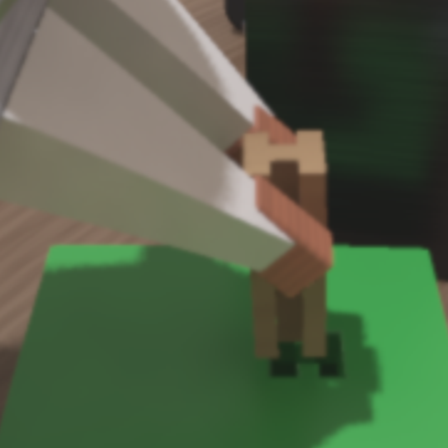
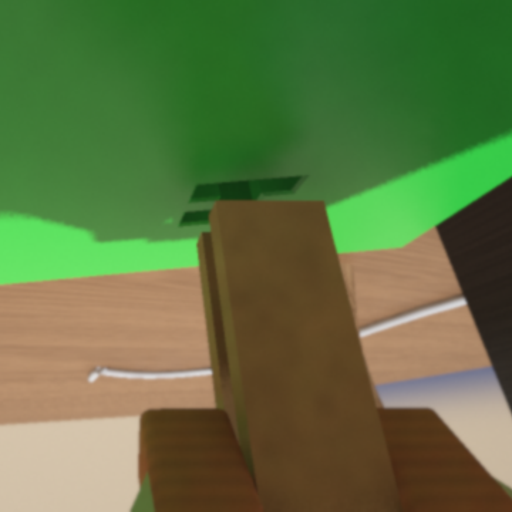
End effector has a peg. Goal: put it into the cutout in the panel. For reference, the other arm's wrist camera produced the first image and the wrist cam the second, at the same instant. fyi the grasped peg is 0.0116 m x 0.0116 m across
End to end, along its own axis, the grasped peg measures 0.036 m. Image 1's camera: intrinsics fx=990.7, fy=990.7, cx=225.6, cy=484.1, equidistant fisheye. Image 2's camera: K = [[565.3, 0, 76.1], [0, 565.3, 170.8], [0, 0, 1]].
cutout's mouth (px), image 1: x=306, y=352
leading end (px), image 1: x=289, y=333
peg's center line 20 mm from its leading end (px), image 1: x=286, y=239
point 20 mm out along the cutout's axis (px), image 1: x=312, y=255
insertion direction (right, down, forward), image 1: [0.00, 0.69, 0.72]
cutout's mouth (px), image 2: x=238, y=203
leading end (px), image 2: x=255, y=223
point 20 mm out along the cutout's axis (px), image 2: x=279, y=371
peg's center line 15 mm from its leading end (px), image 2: x=279, y=356
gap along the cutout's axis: 4.0 mm
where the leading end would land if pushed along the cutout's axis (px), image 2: x=247, y=192
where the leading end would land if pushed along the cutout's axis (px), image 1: x=288, y=351
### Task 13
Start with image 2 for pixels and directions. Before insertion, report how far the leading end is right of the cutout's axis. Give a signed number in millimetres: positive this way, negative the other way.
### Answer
+1.3
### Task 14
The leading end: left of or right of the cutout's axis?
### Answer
right
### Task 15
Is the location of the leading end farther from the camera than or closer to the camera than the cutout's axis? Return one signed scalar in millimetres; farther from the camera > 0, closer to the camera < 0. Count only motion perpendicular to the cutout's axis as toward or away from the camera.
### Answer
-2.8
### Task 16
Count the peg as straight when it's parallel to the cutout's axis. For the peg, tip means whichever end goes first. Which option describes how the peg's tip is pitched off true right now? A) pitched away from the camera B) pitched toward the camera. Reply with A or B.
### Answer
A
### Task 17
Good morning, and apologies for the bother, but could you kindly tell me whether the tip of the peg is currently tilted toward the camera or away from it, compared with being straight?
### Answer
Away
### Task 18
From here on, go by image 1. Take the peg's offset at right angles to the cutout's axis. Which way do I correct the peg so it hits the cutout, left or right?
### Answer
right
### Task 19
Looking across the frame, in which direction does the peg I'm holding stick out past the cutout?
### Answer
To the left.
